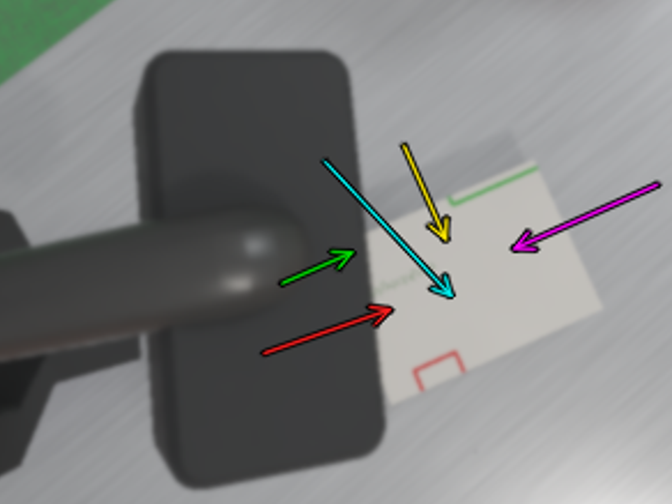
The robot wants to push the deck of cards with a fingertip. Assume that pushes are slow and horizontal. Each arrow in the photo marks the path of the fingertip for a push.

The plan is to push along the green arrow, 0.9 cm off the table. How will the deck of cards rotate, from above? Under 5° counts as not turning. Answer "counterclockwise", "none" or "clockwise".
clockwise

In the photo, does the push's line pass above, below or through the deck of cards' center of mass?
Above it

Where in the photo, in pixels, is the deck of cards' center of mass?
(462, 279)

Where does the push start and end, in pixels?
From (281, 283) to (351, 252)
